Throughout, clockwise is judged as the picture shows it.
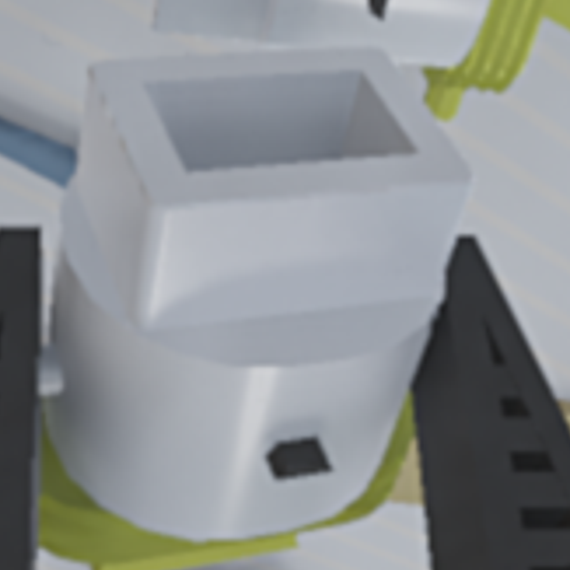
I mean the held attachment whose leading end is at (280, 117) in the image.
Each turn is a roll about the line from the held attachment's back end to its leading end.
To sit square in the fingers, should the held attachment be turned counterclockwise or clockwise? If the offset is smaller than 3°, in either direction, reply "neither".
Clockwise
